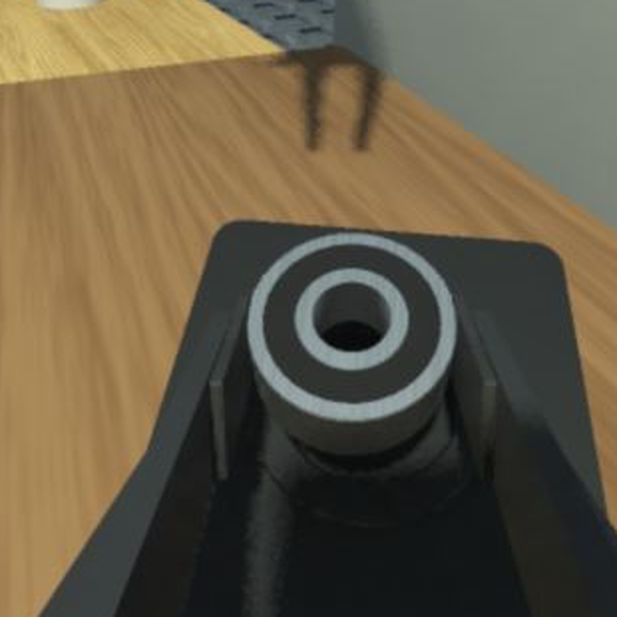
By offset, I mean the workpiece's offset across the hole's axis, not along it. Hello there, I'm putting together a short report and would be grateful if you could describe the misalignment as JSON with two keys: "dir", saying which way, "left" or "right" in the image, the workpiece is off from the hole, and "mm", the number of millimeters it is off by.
{"dir": "left", "mm": 4.2}
